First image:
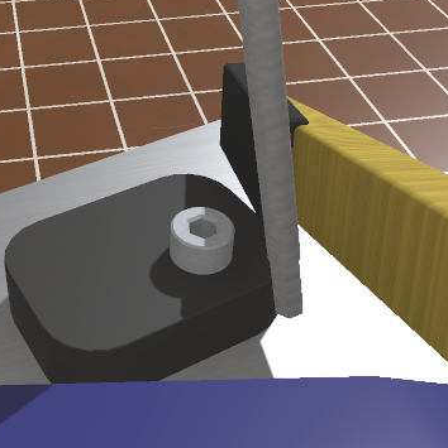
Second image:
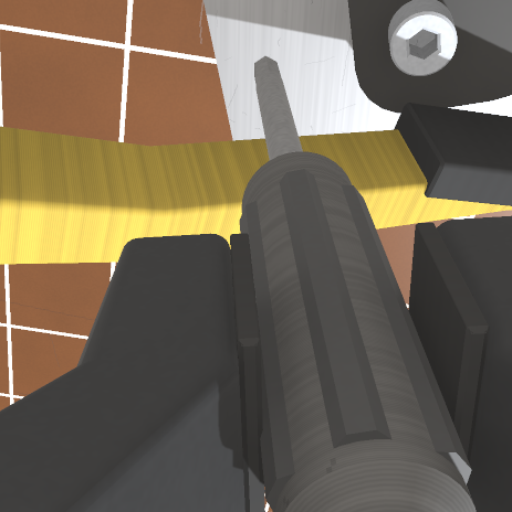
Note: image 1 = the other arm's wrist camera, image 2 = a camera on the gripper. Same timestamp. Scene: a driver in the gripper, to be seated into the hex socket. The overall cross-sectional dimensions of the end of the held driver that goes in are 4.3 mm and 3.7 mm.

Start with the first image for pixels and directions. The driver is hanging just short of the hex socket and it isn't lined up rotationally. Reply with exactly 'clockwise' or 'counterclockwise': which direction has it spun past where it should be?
clockwise

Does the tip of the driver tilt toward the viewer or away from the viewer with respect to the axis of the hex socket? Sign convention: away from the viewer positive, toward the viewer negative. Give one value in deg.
-0.2

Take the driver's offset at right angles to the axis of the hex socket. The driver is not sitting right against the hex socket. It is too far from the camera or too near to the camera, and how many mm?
Too near to the camera, by 21.4 mm.

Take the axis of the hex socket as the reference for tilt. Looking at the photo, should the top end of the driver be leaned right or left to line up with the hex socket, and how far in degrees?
Right, 10.9°

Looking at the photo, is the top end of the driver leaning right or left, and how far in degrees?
Left, 10.9°
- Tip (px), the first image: (289, 308)
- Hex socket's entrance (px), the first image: (202, 226)
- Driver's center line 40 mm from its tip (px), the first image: (264, 60)
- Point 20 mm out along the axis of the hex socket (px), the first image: (210, 130)
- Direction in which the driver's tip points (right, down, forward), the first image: [0.21, 0.82, 0.53]
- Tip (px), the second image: (265, 68)
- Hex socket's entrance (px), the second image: (423, 45)
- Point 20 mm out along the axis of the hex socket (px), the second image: (435, 101)
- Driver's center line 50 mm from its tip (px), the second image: (292, 182)
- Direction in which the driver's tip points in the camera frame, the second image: [0.00, -0.57, 0.82]
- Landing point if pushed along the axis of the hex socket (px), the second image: (266, 53)
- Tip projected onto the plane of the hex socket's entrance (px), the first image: (284, 336)
